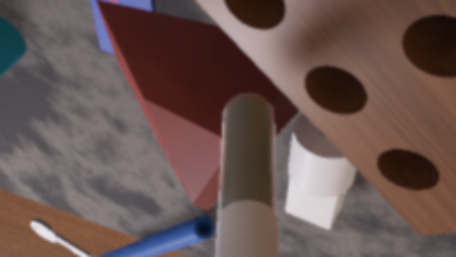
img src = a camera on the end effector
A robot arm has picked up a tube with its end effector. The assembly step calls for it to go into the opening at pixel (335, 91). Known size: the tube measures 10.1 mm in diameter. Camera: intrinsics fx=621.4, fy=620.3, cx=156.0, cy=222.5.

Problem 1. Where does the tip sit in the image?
(248, 111)

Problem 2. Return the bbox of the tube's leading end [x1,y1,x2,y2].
[226, 93, 271, 128]

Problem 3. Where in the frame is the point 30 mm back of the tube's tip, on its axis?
(247, 222)

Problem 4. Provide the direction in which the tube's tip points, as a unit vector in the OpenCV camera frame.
[0.10, -0.75, 0.65]

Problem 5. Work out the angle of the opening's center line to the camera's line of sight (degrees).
50°

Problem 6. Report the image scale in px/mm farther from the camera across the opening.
3.5

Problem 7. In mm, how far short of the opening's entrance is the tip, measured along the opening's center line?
8.3 mm

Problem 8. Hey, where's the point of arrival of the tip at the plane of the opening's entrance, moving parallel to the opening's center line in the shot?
(266, 82)

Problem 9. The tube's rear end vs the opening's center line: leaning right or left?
right

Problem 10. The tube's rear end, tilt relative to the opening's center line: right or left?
right

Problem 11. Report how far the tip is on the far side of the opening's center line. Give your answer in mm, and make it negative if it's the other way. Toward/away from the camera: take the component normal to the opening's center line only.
8.2

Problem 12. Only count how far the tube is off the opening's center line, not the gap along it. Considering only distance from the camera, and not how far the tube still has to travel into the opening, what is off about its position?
It is too far from the camera

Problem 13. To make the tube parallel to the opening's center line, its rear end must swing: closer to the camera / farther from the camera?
farther

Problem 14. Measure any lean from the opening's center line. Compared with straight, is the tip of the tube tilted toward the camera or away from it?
The tip is tilted 20° away from the camera.

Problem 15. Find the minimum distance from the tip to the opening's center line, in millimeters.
14.9 mm
